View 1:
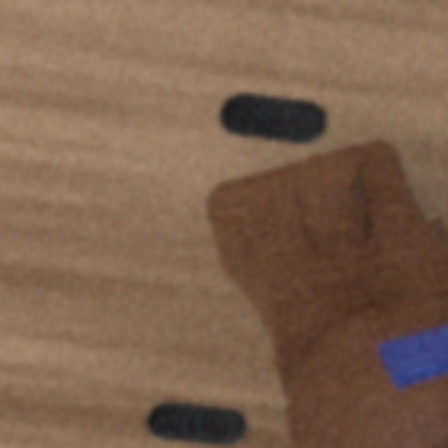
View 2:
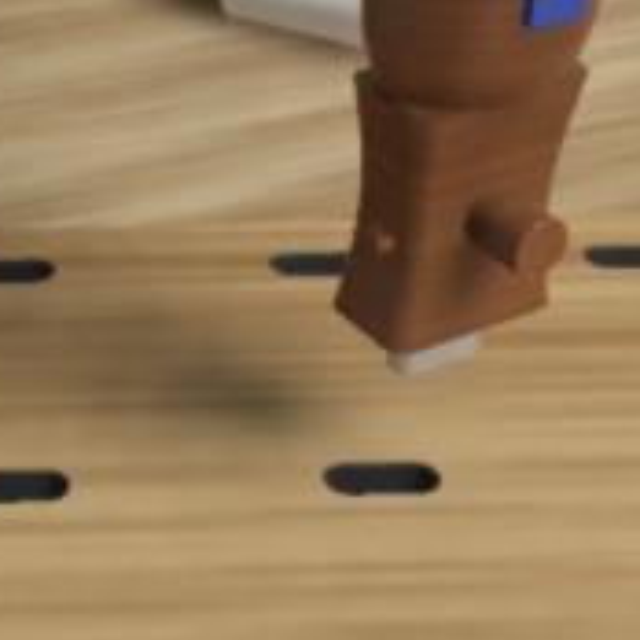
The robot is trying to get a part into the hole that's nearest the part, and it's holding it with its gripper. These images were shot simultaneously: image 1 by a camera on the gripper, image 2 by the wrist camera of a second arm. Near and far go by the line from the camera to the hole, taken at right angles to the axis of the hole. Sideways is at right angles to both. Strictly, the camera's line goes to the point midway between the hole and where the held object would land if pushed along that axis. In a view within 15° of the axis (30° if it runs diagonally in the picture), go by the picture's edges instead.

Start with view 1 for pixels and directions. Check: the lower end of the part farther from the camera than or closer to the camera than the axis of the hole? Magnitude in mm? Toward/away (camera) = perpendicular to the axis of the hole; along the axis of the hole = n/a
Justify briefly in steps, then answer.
View 1: tip at [290, 178], hole at [273, 118]
View 2: tip at [432, 356], hole at [381, 478]
Let g be the gap along the axis, d the offset away from view 1's camera, and s the offset to the right in view 1
s ≈ -1.9 mm
In view 1 it looks 6.4 mm out along the axis: 0.49 g + 0.87 d + 0.01 s = 6.4
In view 2 it looks 13.7 mm out along the axis: 0.77 g + 0.35 d - 0.54 s = 13.7
Solving: g = 17.6 mm, d = -2.5 mm
Answer: closer, 2.5 mm
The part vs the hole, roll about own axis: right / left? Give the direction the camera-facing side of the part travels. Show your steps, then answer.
Across its tip, its midline runs from [242, 191] to [337, 165]
Matched to the hole, that would run from [243, 172] to [337, 184]
So it's rolled about 26° left
Answer: left
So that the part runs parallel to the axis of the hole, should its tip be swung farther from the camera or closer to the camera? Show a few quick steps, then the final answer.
If it were straight, the part would be seen about 32° from end-on
It's seen about 34° from end-on
Its rear end leans 34 - 32 = 2° farther from the camera, so its tip points closer to the camera
Answer: farther
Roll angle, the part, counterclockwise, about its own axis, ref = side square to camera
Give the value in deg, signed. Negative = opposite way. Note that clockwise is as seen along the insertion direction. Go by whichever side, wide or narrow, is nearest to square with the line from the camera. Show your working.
Across its tip, its midline runs from [242, 191] to [337, 165]
Square to the camera, that would run from [246, 200] to [334, 155]
So it's rolled about 14° clockwise
Answer: -14
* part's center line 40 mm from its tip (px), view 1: [427, 417]
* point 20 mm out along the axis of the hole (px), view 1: [322, 198]
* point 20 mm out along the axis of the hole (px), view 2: [404, 335]
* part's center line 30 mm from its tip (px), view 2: [467, 101]
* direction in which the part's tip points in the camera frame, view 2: [0.05, 0.81, 0.58]
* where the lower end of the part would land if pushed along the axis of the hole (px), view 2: [411, 481]
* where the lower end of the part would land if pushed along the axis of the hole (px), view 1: [249, 109]
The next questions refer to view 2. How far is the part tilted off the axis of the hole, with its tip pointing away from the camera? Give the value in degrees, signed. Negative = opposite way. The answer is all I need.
-1
